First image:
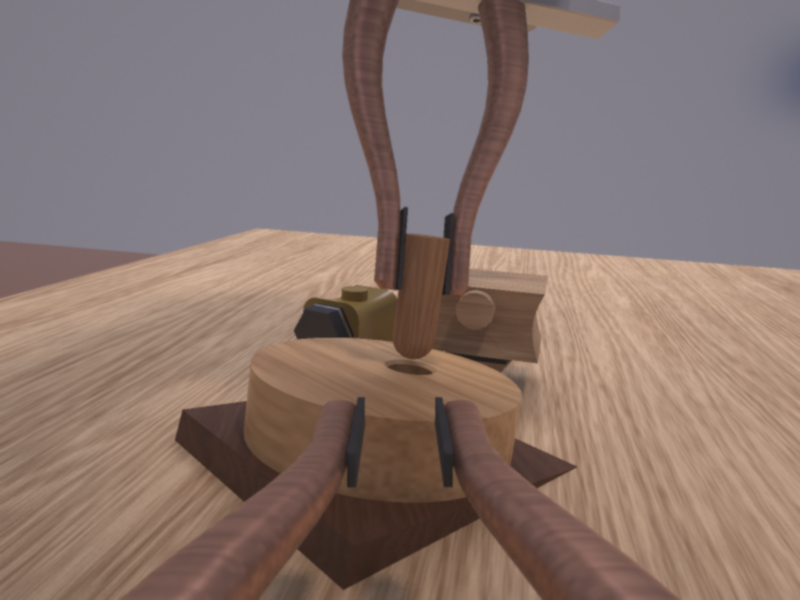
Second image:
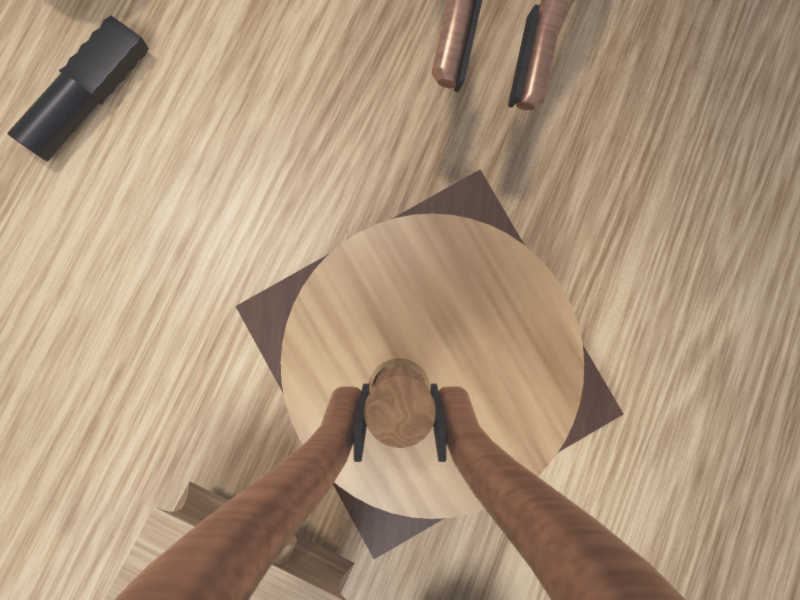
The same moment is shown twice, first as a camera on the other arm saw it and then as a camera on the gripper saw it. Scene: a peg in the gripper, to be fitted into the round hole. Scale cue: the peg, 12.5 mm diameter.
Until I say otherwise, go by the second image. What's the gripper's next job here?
It's lined up and straight, so slide it straight in.
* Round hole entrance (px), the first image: (410, 367)
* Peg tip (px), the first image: (410, 358)
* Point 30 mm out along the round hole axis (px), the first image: (424, 265)
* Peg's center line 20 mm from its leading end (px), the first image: (420, 290)
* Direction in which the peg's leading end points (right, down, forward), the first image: [-0.13, 0.98, 0.16]
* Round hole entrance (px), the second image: (398, 389)
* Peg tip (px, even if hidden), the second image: (400, 390)
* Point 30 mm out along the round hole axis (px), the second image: (398, 405)
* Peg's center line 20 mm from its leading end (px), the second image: (400, 401)
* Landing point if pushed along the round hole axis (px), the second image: (400, 389)
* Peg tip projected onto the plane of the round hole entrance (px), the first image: (409, 367)

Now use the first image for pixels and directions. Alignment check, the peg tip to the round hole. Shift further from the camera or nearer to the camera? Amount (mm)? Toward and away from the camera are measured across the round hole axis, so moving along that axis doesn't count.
0.1 mm further
